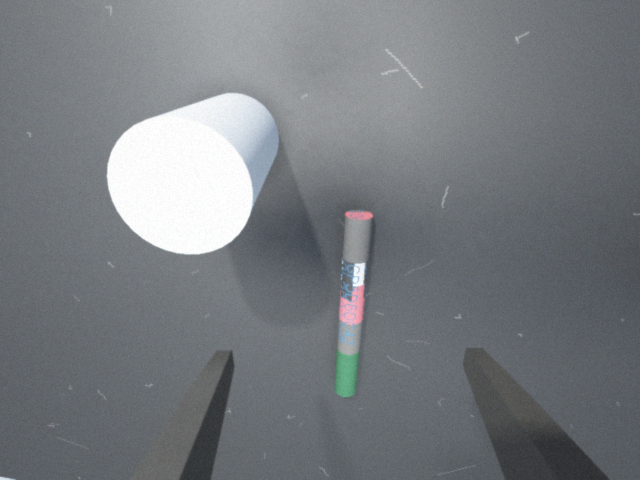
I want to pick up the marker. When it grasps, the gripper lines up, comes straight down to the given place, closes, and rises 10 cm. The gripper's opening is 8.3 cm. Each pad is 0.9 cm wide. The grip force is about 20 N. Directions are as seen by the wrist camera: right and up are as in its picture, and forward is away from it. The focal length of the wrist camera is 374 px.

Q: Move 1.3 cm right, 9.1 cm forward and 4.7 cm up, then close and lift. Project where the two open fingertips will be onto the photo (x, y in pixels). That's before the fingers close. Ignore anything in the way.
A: (289, 232) and (427, 231)

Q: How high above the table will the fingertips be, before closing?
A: 0.8 cm

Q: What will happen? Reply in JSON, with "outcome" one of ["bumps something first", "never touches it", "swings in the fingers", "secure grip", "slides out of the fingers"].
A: {"outcome": "secure grip"}

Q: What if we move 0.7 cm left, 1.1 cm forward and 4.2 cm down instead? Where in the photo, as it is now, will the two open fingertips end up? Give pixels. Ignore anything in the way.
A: (220, 457) and (434, 455)

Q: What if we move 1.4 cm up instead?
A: (233, 318) and (464, 316)

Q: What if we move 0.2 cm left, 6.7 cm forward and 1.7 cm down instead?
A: (258, 349) and (413, 348)

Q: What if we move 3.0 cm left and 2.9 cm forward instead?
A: (179, 336) and (369, 335)

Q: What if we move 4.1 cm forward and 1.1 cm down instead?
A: (253, 354) and (430, 353)

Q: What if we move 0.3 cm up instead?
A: (233, 348) and (464, 346)

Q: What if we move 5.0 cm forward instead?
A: (256, 325) and (425, 324)
